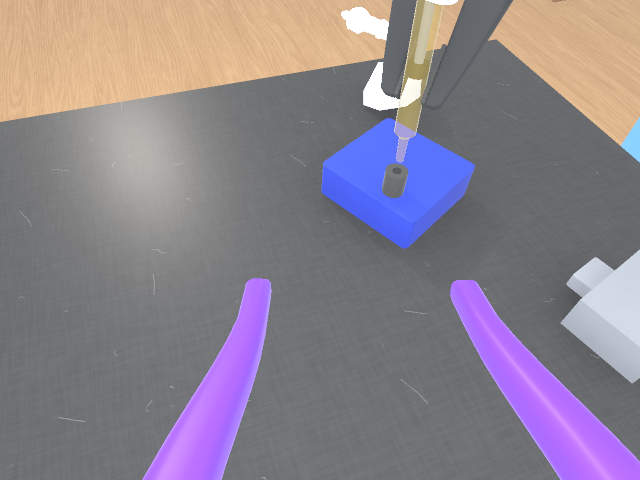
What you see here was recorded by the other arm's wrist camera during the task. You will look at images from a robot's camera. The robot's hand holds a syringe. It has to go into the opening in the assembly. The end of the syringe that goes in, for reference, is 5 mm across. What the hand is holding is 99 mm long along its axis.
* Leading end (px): (399, 160)
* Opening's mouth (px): (397, 170)
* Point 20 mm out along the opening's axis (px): (403, 143)
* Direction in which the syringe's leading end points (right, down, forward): [-0.03, 0.69, 0.72]
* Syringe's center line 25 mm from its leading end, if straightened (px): (408, 121)
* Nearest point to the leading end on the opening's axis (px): (402, 145)
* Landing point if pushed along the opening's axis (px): (393, 185)
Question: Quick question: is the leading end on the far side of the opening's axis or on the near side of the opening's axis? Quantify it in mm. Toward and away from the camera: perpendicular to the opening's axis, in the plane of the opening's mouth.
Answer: Near side, 12.6 mm
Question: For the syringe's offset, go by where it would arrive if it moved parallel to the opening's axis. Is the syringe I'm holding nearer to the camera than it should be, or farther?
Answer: It's nearer than it should be.
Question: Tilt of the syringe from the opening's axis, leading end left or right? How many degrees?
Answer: Right, 1.3 degrees
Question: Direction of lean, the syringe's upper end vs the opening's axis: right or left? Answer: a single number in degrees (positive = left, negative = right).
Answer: 1.3
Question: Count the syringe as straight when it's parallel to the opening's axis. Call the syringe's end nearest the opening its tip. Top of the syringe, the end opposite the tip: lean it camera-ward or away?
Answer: Camera-ward
